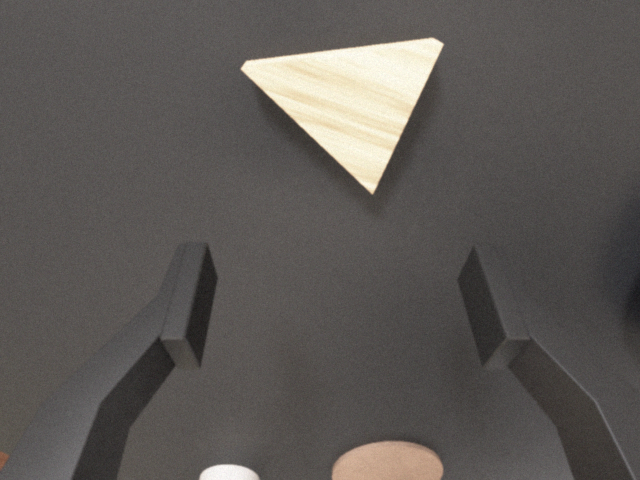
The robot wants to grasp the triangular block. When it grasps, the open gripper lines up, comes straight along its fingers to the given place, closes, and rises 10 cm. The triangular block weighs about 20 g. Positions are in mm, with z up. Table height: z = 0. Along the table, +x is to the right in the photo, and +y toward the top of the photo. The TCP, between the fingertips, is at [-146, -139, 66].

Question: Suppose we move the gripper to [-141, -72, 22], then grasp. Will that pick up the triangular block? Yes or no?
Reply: No

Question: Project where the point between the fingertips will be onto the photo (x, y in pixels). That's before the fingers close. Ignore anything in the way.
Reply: [354, 28]

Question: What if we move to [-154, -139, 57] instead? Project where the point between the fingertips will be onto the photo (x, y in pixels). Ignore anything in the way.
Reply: [316, 245]
